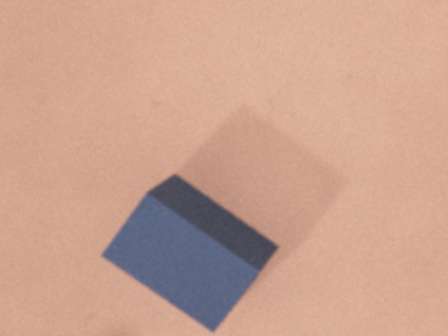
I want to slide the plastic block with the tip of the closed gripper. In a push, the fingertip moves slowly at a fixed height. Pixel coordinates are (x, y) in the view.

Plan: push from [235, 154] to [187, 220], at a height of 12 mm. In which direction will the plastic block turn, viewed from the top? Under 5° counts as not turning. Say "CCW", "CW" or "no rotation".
CCW
